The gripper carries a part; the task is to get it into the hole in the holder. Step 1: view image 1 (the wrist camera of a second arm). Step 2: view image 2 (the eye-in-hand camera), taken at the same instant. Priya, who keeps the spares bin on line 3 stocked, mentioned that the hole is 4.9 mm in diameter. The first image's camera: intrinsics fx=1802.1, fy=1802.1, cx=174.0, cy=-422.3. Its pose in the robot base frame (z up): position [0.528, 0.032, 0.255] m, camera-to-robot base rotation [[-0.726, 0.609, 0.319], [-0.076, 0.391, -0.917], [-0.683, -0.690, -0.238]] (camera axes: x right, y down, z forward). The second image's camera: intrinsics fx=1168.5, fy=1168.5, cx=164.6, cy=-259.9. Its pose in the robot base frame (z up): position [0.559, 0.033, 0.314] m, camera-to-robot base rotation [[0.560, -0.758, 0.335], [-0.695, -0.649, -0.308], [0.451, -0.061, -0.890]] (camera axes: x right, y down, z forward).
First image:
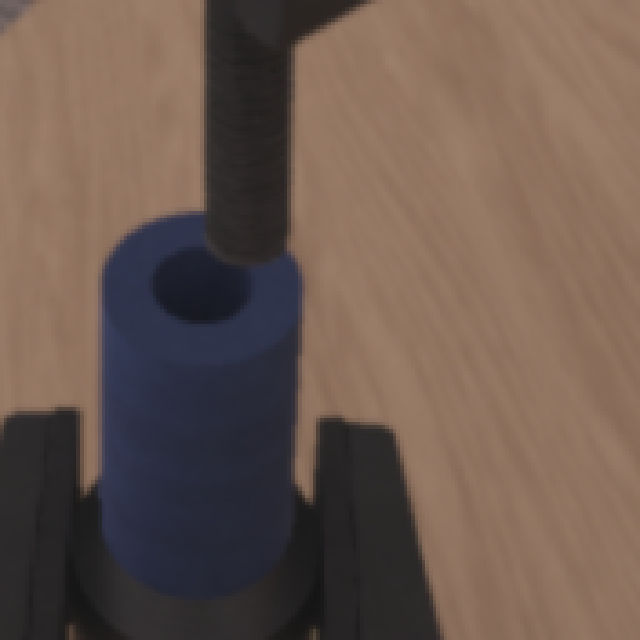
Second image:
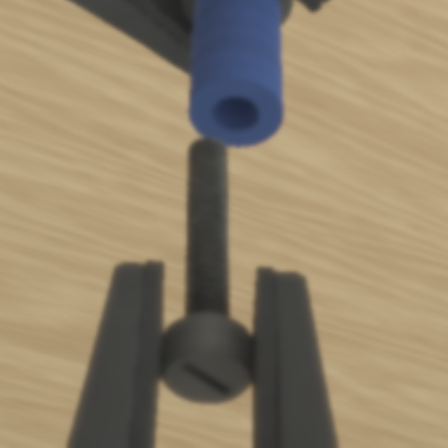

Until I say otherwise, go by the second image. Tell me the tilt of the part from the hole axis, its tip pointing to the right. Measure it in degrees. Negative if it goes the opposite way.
-2

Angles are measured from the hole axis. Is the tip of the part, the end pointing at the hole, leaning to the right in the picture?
No

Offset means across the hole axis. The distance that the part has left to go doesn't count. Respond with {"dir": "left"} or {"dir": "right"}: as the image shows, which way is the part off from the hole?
{"dir": "left"}

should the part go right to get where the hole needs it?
yes

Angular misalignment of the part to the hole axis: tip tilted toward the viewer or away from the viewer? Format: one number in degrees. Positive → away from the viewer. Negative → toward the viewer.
0
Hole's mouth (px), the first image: [202, 284]
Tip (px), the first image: [247, 238]
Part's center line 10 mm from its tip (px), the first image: [249, 55]
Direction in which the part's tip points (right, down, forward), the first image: [0.01, 0.93, 0.37]
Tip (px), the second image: [207, 150]
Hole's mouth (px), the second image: [235, 114]
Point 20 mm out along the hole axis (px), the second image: [233, 291]
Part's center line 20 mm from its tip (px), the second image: [207, 341]
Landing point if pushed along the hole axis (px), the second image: [209, 114]
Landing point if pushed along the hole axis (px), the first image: [244, 315]
